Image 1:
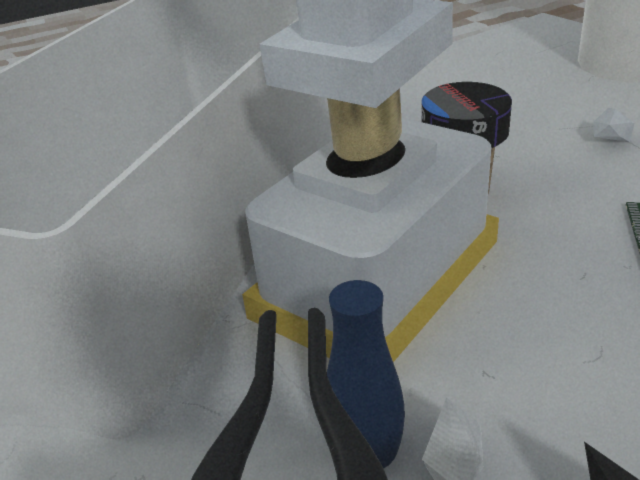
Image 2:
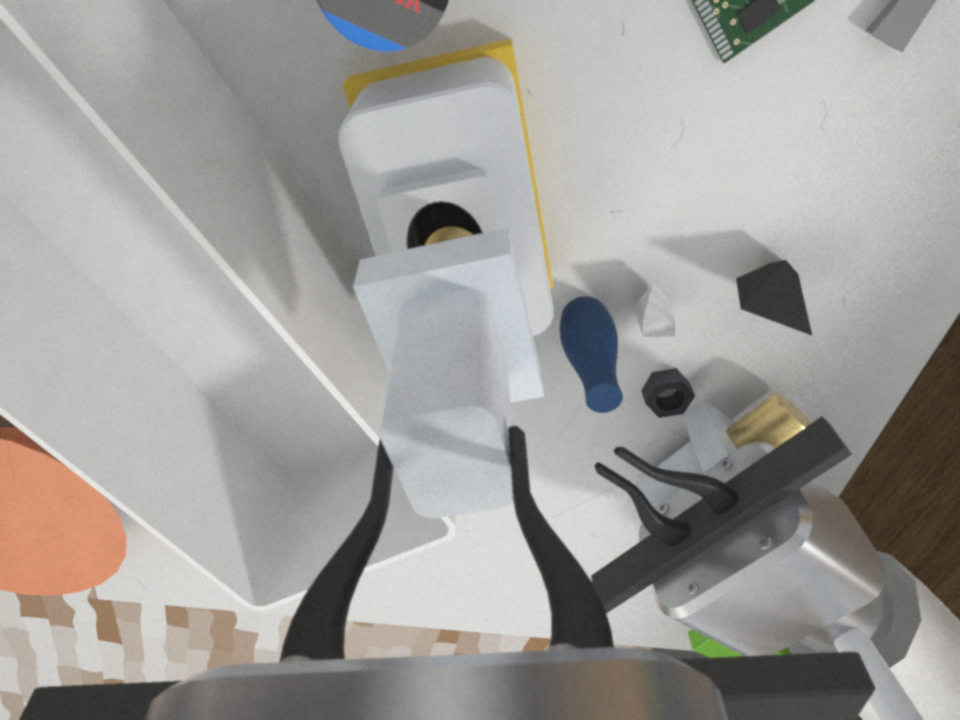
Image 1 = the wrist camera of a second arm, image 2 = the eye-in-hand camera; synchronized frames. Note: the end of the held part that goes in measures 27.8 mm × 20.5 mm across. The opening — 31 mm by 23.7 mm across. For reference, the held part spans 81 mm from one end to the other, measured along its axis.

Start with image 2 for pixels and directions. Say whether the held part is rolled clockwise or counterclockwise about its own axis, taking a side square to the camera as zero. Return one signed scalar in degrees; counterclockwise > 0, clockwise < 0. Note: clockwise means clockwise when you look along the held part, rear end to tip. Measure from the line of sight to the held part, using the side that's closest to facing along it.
15.6
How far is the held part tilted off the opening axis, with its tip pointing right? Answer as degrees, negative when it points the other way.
-1.0
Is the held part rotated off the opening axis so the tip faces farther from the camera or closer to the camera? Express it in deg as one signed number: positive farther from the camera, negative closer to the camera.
-3.6
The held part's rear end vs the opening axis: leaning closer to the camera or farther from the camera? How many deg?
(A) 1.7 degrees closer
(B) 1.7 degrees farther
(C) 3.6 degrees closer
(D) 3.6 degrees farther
D
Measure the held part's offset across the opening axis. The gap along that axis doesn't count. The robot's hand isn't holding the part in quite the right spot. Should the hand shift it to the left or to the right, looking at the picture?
It should shift it to the left.
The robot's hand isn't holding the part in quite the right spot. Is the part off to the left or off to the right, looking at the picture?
It's off to the right.
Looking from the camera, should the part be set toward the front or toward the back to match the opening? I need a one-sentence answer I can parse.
It should be set toward the front.
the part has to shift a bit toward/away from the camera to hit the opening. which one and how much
toward, 1.4 mm
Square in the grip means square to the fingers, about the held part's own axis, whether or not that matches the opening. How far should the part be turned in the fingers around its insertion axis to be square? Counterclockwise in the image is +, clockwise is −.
-9.6°
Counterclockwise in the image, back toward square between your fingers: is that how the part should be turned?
No
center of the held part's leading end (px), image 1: (368, 140)
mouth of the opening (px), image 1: (365, 155)
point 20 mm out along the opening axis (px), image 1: (363, 100)
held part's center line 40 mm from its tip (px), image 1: (357, 22)
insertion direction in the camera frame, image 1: [0.08, 0.81, 0.58]
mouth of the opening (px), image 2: (447, 249)
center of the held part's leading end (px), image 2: (457, 265)
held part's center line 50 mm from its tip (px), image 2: (454, 370)
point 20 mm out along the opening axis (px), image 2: (444, 280)
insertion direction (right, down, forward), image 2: [0.00, -0.57, 0.82]
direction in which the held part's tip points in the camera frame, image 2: [-0.01, -0.63, 0.78]
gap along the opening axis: 7.4 mm
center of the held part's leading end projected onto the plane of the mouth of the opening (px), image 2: (457, 254)
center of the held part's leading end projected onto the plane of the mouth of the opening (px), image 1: (368, 160)
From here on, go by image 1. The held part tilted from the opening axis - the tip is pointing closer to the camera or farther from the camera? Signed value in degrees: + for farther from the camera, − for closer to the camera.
3.0
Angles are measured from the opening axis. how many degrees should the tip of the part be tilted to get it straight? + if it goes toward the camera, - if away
+3.0°
